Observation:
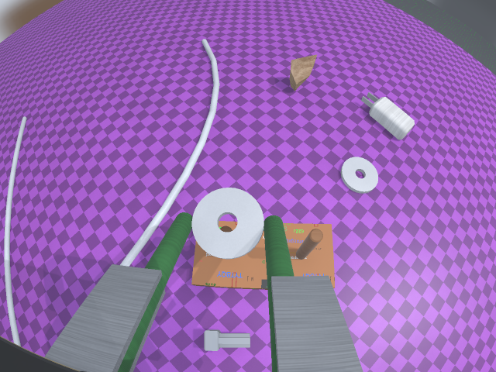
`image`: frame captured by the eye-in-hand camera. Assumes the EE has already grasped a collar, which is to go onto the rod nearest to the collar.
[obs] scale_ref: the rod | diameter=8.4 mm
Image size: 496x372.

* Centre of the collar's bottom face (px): (228,223)
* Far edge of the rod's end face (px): (224,227)
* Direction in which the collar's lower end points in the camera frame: [0.06, 0.34, 0.94]
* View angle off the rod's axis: 18 degrees
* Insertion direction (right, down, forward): [0.00, 0.46, 0.89]
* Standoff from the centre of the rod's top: 15.5 mm
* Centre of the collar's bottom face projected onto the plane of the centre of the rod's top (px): (230,232)
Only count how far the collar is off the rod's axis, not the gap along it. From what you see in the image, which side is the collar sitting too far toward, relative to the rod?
The right
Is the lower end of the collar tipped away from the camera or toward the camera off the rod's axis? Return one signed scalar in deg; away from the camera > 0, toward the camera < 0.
7
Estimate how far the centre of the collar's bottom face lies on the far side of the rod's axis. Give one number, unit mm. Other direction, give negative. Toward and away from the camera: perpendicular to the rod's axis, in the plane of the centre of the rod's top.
-0.9
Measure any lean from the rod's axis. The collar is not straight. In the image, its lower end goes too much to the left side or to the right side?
right
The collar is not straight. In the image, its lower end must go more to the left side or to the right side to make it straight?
left
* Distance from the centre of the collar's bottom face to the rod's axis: 2.8 mm
